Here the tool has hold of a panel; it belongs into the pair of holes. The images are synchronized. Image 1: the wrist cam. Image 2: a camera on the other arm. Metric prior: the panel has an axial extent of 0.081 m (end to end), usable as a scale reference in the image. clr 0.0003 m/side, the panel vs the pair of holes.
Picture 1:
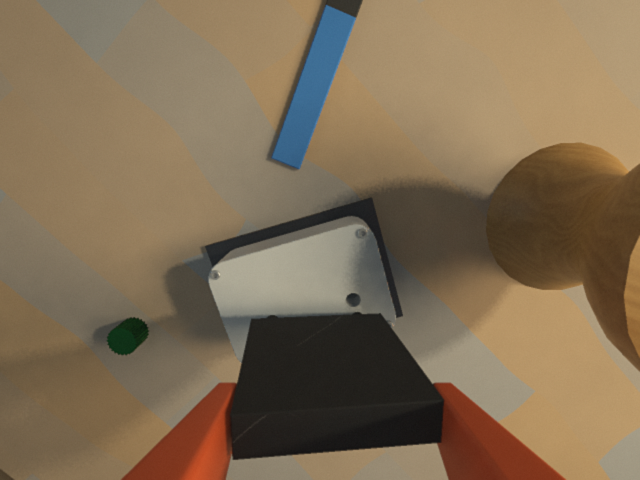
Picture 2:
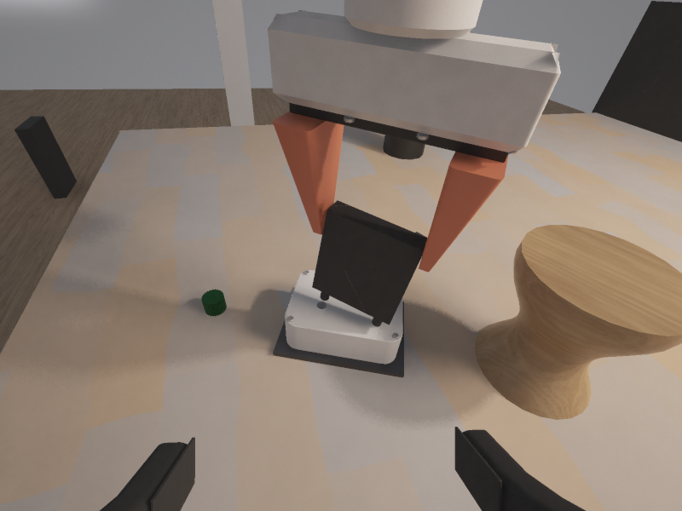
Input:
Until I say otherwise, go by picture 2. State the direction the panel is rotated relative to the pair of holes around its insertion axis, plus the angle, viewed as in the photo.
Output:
clockwise, 16°
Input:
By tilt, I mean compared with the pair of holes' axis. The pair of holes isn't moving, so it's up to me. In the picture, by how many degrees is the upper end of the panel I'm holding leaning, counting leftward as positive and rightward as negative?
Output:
-7°
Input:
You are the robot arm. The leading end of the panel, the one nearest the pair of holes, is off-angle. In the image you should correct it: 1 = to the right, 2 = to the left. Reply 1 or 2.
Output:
1
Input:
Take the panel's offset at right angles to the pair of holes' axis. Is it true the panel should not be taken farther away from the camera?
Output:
No
